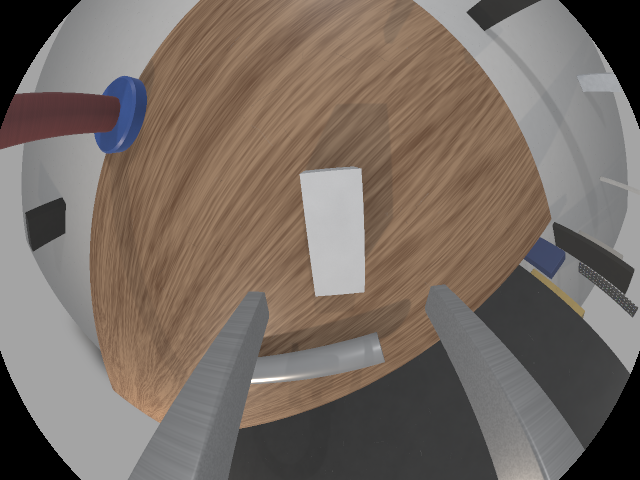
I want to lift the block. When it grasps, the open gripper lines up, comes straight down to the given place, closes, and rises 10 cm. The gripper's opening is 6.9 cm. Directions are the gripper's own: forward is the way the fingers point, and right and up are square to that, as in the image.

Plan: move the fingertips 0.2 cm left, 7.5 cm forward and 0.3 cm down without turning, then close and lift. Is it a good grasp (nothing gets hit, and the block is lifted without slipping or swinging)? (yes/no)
yes

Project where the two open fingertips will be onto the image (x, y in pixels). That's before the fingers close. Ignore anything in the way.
(288, 241) and (381, 239)

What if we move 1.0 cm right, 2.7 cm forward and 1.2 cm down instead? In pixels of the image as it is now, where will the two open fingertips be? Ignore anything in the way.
(298, 290) and (419, 285)

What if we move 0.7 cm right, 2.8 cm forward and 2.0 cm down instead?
(294, 299) and (411, 294)

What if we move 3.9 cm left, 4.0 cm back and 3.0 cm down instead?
(180, 400) and (343, 424)

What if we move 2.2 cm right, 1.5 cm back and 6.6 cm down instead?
(323, 404) and (436, 389)

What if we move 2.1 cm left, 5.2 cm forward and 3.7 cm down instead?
(263, 297) and (359, 297)

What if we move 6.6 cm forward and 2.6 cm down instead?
(292, 274) and (384, 272)

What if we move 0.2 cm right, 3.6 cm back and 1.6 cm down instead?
(261, 400) and (452, 384)

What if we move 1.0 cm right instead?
(290, 304) and (445, 294)
